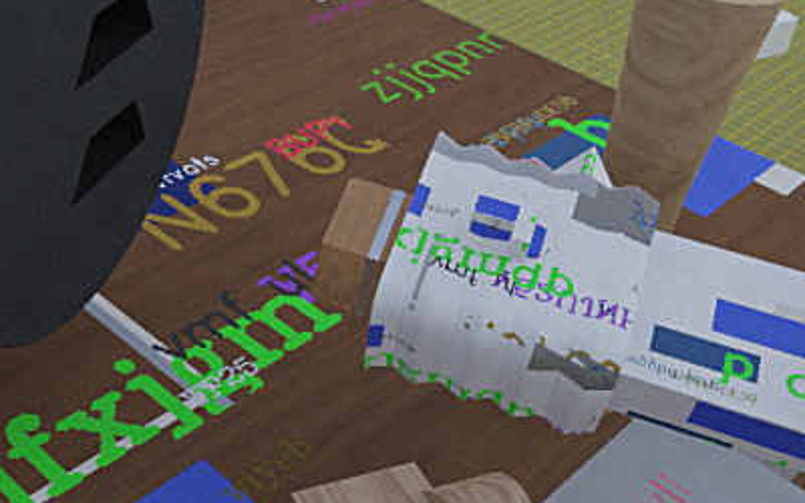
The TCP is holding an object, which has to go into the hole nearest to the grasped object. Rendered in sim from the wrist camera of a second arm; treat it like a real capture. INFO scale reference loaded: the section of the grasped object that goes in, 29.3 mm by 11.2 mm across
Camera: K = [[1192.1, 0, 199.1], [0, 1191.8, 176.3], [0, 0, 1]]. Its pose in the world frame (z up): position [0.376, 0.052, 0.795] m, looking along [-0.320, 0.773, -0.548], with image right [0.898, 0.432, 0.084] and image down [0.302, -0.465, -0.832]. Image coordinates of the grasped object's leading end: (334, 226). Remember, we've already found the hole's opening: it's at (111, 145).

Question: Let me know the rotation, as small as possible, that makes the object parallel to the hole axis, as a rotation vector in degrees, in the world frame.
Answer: [0, 0, -3]
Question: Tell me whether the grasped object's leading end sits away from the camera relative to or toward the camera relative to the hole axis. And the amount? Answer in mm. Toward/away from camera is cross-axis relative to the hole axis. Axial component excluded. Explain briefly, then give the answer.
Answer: Tip at (334, 226), hole at (111, 145)
Gap along the axis ≈ 49.0 mm
Pushed straight in, it lands at (122, 154)
Its miss has a component of 13.2 px away from the camera
Scale that way ≈ 1.83 px/mm
Offset = 13.2 / 1.83 = 7.2 mm
Answer: Away, 7.2 mm
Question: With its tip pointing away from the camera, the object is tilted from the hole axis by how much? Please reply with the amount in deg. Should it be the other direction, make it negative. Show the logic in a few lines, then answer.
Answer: If it were straight, the object would be seen about 78° from end-on
It's seen about 81° from end-on
Its back end leans 81 - 78 = 3° away from the camera, so its tip points toward the camera
Answer: -3
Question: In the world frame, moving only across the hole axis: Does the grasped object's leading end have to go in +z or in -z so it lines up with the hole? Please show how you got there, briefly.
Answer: Move down in the image ≈ -1.2 mm, along [0.00, -0.58, -0.82]
Move away from the camera ≈ -7.2 mm, along [0.00, 0.82, -0.58]
z: -1.2 × -0.82 + -7.2 × -0.58 = 5.2 mm
Answer: +z
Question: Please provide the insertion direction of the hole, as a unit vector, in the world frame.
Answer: [-1.00, 0.00, 0.00]
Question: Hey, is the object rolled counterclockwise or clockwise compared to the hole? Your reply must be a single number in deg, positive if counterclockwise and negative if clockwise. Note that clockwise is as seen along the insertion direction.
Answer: +18
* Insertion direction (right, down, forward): [-0.90, -0.30, 0.32]
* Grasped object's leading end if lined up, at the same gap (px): (329, 218)
